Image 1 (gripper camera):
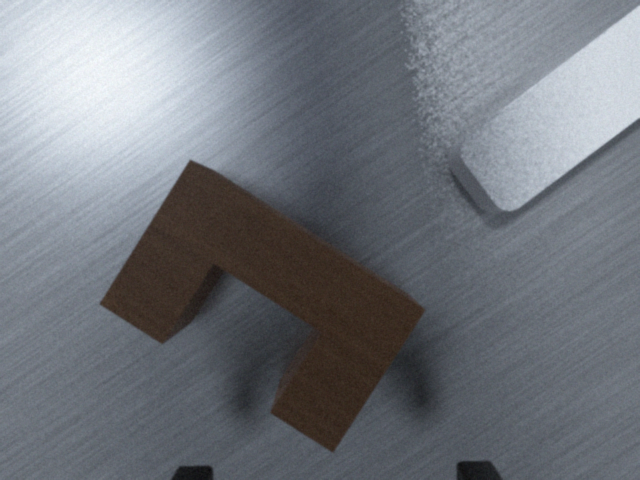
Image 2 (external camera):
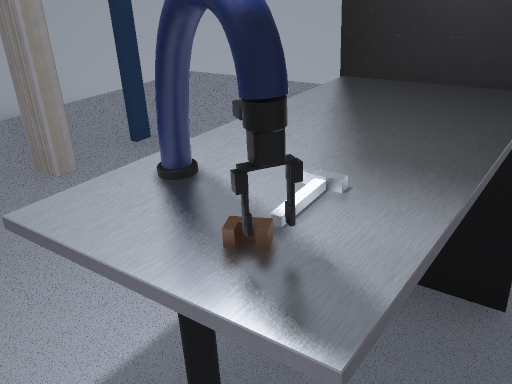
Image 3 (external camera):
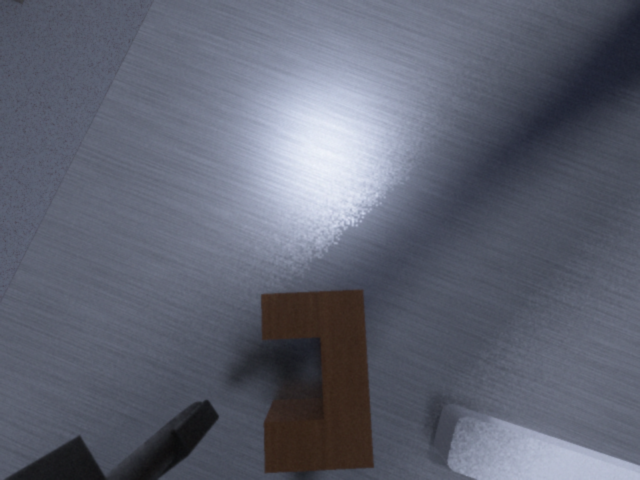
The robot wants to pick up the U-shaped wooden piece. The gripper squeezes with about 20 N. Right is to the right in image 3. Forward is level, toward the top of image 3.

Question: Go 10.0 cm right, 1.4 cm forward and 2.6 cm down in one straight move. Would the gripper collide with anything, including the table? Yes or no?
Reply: Yes
